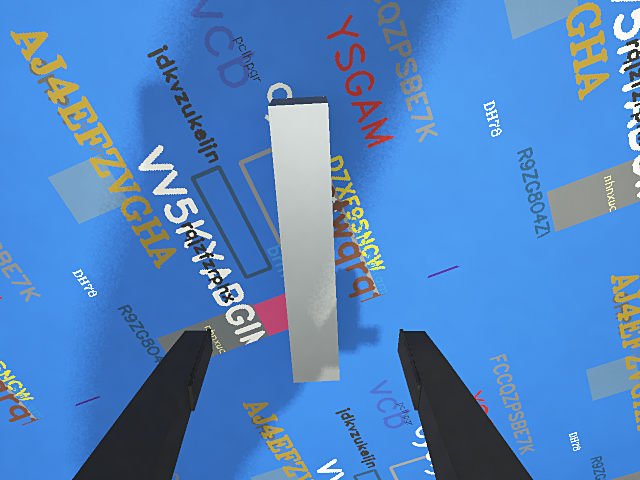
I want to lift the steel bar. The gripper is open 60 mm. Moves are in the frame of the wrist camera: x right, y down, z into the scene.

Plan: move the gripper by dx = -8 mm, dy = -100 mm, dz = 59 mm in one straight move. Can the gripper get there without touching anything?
Yes

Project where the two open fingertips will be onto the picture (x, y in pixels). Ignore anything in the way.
[224, 87] and [358, 89]

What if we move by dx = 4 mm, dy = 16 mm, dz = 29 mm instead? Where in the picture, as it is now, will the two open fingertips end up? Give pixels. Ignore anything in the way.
[238, 364] and [394, 364]

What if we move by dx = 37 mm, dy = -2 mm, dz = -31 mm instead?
[330, 357] and [564, 357]

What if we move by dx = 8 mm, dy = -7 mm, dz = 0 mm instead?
[235, 317] and [422, 318]
